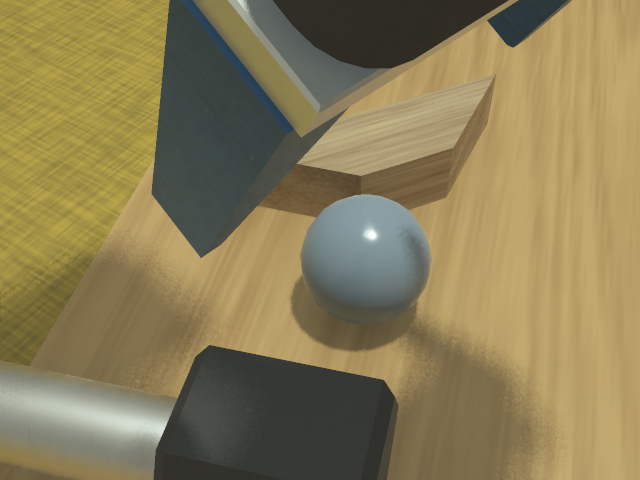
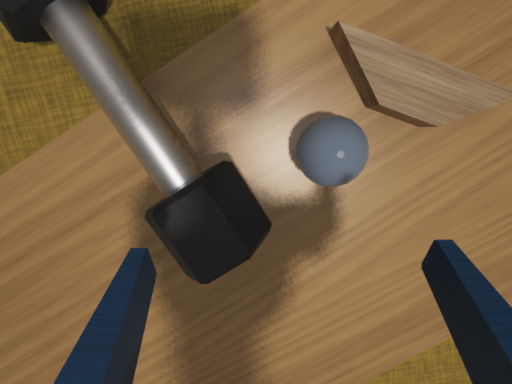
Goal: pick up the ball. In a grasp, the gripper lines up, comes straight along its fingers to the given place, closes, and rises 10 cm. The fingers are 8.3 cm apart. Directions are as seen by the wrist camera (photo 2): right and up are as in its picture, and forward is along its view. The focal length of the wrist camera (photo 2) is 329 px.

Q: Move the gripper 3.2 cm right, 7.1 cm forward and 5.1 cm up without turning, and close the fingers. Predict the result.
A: It's held firmly, and lifts cleanly.
